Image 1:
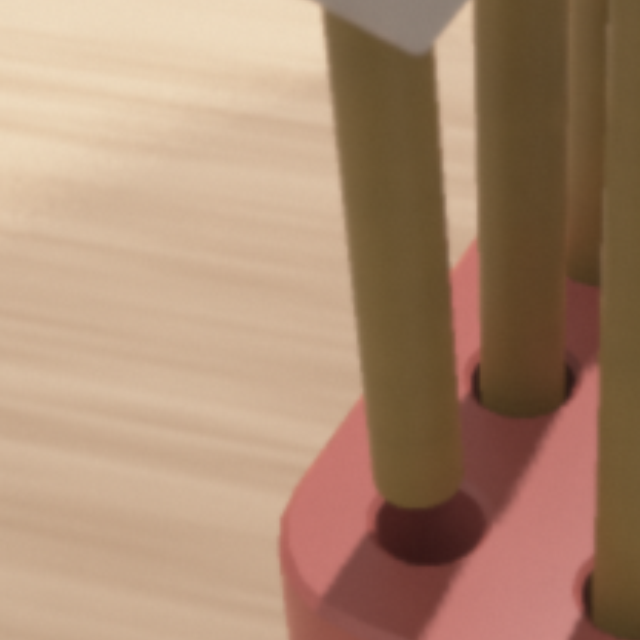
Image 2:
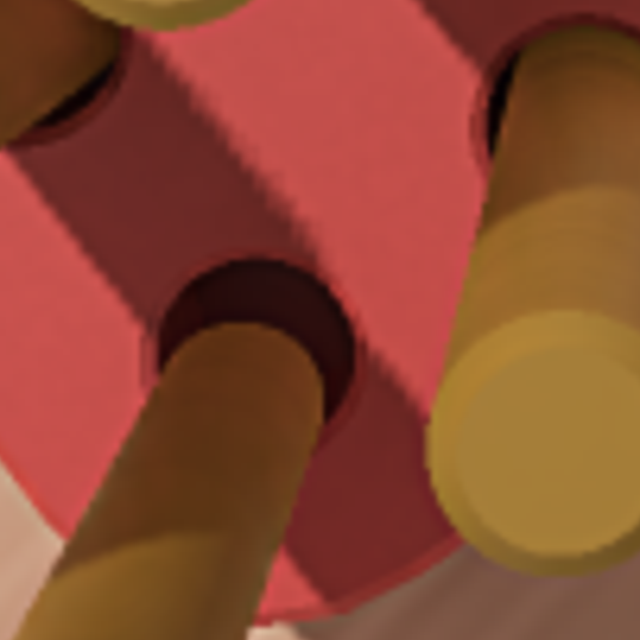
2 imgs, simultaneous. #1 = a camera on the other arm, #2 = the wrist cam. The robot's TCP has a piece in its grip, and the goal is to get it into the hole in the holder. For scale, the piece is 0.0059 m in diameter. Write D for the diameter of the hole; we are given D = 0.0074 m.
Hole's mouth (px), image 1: (429, 518)
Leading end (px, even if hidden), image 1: (418, 480)
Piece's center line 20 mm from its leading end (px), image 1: (398, 250)
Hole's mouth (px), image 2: (254, 358)
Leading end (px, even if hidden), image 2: (242, 399)
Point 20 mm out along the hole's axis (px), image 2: (184, 492)
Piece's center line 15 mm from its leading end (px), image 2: (189, 518)
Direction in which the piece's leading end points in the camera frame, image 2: [-0.11, -0.07, 0.99]
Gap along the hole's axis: 4.0 mm
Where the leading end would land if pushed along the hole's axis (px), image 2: (254, 375)
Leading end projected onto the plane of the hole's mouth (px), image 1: (420, 522)
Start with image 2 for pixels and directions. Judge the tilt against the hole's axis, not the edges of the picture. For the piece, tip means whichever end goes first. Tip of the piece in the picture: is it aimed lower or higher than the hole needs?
higher
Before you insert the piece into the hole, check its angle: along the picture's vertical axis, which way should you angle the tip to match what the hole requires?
Down
